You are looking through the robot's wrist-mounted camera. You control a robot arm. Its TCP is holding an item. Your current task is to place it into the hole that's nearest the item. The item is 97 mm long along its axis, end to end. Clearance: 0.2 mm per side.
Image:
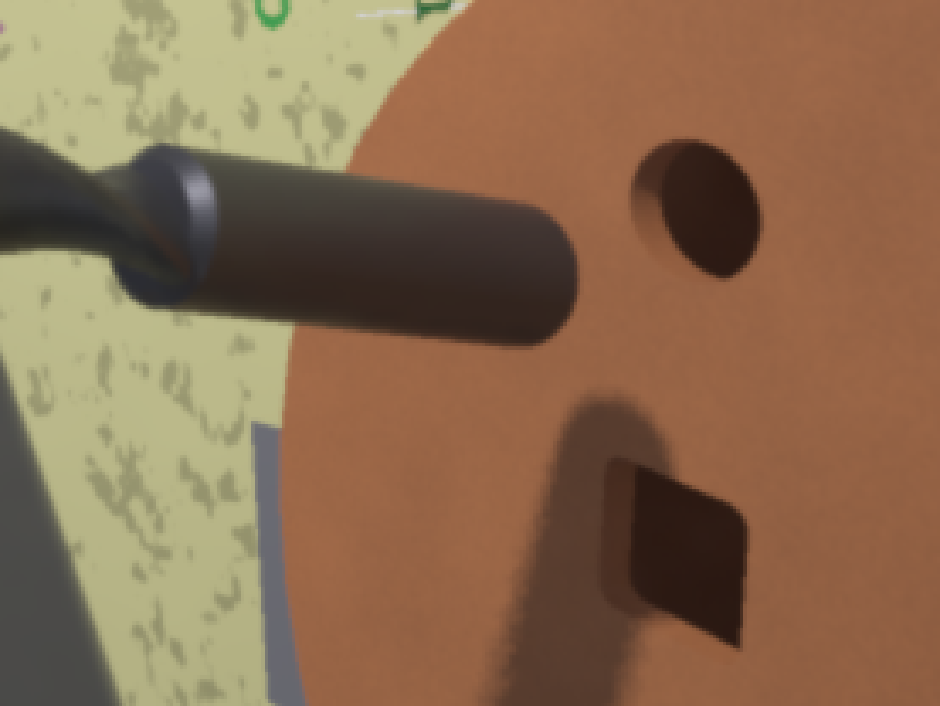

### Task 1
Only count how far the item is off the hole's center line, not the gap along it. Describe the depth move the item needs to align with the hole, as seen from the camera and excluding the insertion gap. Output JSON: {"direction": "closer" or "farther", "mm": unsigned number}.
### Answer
{"direction": "closer", "mm": 3}

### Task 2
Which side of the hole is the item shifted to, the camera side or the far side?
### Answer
The far side, 3 mm.

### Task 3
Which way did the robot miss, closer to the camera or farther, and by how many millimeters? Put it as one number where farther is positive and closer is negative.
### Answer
+3 mm

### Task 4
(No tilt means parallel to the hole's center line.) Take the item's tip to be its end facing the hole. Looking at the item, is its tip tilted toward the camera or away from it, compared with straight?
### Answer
away

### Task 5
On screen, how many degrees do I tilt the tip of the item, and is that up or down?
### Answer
8°, up

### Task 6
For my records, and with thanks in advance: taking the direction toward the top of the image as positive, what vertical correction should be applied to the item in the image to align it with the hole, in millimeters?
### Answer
+5 mm

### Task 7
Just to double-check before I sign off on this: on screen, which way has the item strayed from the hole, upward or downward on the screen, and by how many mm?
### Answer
Downward, 5 mm

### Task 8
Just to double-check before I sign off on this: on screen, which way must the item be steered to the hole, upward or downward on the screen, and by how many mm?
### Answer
Upward, 5 mm
